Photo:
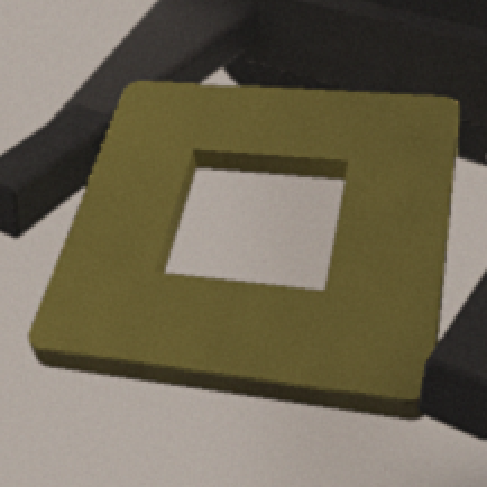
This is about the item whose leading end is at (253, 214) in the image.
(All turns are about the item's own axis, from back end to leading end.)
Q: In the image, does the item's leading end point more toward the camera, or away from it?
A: Toward
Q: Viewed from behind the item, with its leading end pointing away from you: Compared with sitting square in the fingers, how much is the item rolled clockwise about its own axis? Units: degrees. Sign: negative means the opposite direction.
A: 18
